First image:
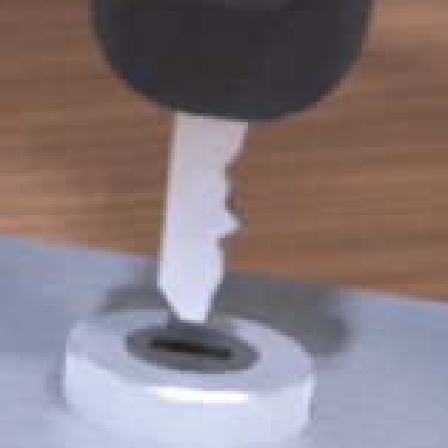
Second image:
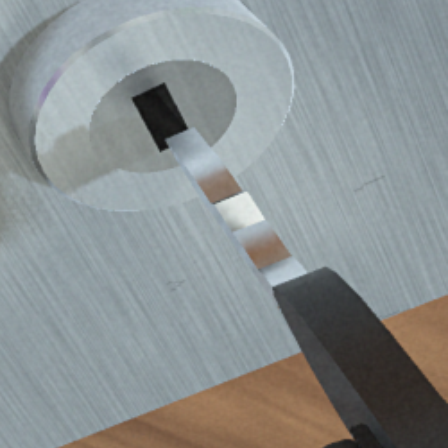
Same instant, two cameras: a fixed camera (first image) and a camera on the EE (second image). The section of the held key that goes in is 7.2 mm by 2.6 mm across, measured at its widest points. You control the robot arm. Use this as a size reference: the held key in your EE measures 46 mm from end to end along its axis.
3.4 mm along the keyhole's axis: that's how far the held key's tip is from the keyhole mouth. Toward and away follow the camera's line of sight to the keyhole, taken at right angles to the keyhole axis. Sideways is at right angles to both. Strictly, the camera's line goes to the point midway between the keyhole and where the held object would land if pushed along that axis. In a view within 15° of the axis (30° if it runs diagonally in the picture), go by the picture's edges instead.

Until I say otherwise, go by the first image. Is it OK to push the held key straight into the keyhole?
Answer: Yes. It's lined up and straight, so push it straight in.
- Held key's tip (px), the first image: (194, 317)
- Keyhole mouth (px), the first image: (191, 349)
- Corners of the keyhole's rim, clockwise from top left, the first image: (154, 337), (233, 350), (228, 361), (148, 348)
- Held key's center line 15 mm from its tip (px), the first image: (211, 166)
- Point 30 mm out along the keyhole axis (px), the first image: (226, 46)
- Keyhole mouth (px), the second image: (162, 117)
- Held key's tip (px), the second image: (183, 141)
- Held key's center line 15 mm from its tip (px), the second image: (278, 270)
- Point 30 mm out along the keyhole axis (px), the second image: (383, 395)
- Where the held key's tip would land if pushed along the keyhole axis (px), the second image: (164, 117)
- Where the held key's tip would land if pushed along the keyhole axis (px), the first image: (190, 350)
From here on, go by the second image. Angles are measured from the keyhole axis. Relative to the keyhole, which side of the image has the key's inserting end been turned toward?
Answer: Right
